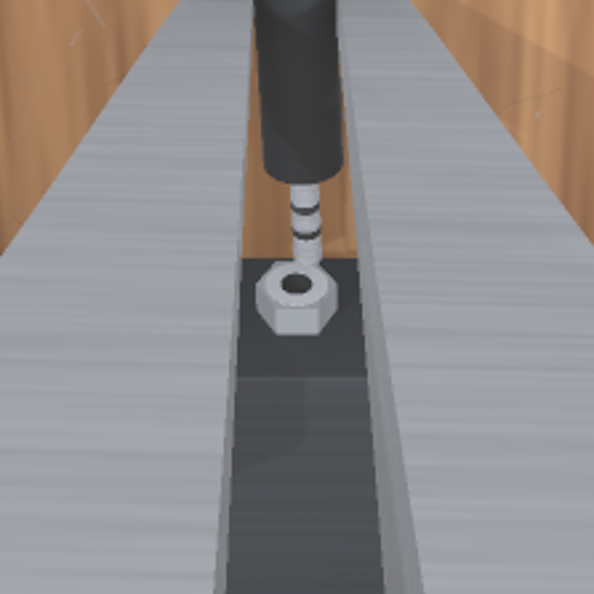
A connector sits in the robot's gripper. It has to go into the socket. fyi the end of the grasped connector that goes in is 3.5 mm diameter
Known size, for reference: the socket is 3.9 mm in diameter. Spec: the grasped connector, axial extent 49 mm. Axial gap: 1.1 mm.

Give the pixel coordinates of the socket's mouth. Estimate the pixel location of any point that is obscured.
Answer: (296, 284)

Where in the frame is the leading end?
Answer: (308, 260)

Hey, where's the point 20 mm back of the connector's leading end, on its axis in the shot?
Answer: (301, 117)

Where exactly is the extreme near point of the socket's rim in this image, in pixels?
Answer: (296, 295)

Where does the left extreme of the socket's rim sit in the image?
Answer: (280, 284)

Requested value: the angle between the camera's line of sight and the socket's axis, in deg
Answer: 51

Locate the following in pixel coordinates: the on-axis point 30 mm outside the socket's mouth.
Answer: (294, 61)

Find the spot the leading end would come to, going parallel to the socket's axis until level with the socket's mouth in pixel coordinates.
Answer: (308, 268)

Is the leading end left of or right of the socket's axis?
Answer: Right

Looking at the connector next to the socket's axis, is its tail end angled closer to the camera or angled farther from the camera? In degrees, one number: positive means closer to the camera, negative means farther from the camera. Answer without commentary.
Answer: 0

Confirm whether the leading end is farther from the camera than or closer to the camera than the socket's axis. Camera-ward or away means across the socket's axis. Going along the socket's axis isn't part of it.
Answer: Farther

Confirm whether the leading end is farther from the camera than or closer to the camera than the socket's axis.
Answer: Farther
